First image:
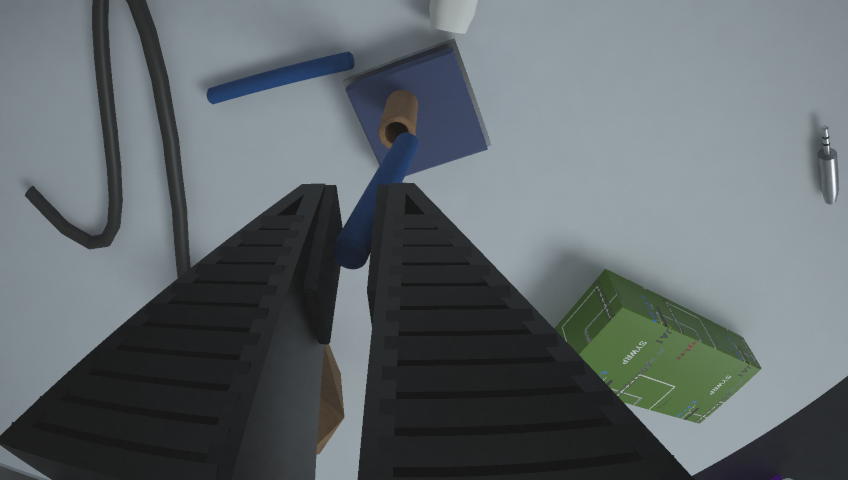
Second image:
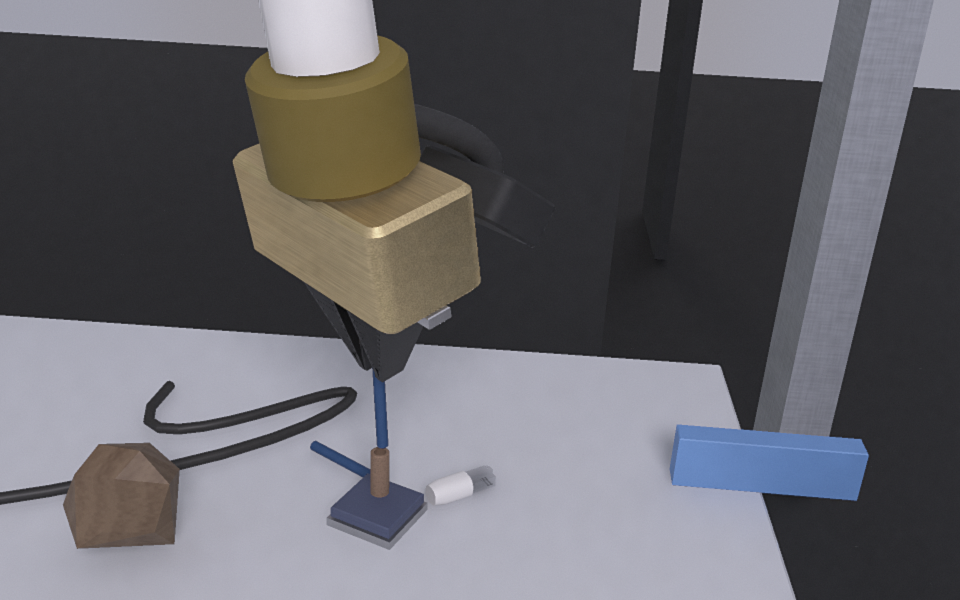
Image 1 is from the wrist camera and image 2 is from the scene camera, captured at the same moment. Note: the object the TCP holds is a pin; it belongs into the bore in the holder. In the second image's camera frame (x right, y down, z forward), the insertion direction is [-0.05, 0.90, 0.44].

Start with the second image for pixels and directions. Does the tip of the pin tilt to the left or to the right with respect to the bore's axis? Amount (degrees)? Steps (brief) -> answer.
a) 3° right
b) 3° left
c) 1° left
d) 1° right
Tip at [382, 446]
30 mm back along its center line: [379, 393]
If it were straight, that would be at [383, 396]
The difference has a component of 3.4 px to the left
At about 2.01 px/mm, that's 3.4 / 2.01 = 1.7 mm
Its back end leans asin(1.7 / 30) = 3° that way, so its tip points to the right
=> a
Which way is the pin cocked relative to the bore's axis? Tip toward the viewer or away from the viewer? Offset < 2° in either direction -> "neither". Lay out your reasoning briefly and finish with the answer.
Tip at [382, 446]
30 mm back along its center line: [379, 393]
If it were straight, that would be at [383, 396]
The difference has a component of 3.9 px away from the viewer
At about 1.04 px/mm, that's 3.9 / 1.04 = 3.8 mm
Its back end leans asin(3.8 / 30) = 7° that way, so its tip points toward the viewer
=> toward
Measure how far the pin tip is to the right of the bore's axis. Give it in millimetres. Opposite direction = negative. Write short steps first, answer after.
Tip at [382, 446], bore at [379, 451]
Gap along the axis ≈ 5.0 mm
Pushed straight in, it lands at [382, 454]
Its miss has a component of 2.7 px to the right
Scale that way ≈ 1.95 px/mm
Offset = 2.7 / 1.95 = 1.4 mm
=> 1.4
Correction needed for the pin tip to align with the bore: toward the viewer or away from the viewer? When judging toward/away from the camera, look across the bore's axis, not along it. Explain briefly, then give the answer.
The second image: tip at [382, 446], bore at [379, 451]
The first image: tip at [407, 142], bore at [396, 133]
Let g be the gap along the axis, d the offset away from the second image's camera, and s the offset to the right in the second image
s ≈ 1.4 mm
In the second image it looks 2.5 mm out along the axis: 0.82 g + 0.57 d = 2.5
In the first image it looks 3.2 mm across the axis (right is positive): -0.9 d + 0.44 s = 3.2
Solving: g = 5.0 mm, d = -2.9 mm
=> away
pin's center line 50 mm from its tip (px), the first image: [353, 247]
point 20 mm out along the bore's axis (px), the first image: [390, 164]
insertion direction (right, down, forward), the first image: [0.00, -0.55, 0.84]
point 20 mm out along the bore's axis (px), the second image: [380, 418]
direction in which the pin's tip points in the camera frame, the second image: [0.02, 0.94, 0.33]
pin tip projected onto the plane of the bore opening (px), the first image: [408, 135]
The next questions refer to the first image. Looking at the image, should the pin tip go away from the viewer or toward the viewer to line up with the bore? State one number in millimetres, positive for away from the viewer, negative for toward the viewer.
-0.1
